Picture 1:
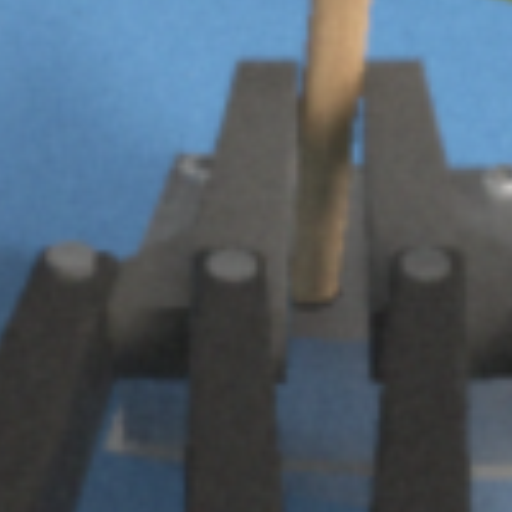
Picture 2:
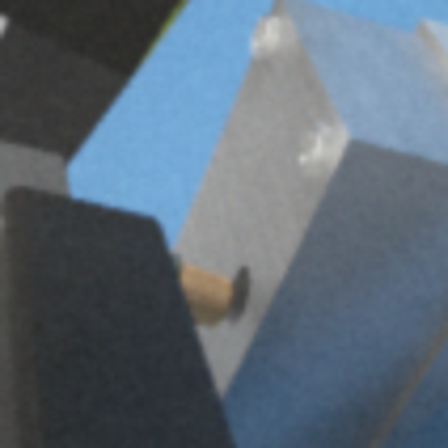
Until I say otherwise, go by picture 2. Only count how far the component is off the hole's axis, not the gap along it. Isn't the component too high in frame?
No
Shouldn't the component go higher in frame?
Yes
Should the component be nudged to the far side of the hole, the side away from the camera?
Yes
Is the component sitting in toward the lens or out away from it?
in
